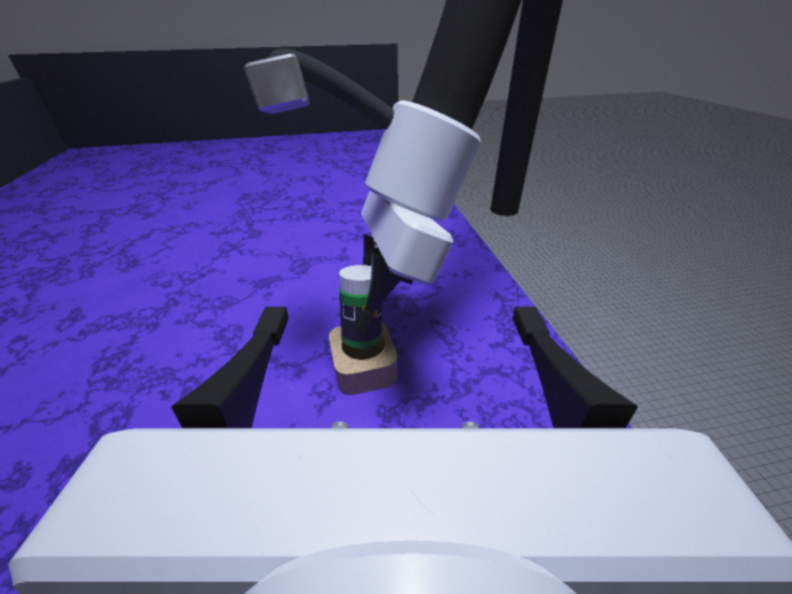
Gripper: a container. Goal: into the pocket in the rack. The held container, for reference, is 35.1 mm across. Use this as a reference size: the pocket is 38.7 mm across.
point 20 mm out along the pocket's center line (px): (361, 327)

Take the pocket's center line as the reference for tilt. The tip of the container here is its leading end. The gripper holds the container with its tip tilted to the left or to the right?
The tip is tilted to the left.

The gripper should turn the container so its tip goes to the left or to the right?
So the tip goes to the right.
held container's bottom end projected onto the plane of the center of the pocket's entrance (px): (362, 344)
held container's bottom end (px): (361, 338)
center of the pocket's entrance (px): (363, 343)

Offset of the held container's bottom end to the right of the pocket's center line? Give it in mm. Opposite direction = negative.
-1.1
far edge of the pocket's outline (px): (361, 329)
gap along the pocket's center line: 7.4 mm
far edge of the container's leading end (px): (360, 329)

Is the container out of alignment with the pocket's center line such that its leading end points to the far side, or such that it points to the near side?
near side

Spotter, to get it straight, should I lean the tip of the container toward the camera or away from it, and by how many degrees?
Away from the camera, 12°
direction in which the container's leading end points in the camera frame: [-0.02, 0.91, 0.42]
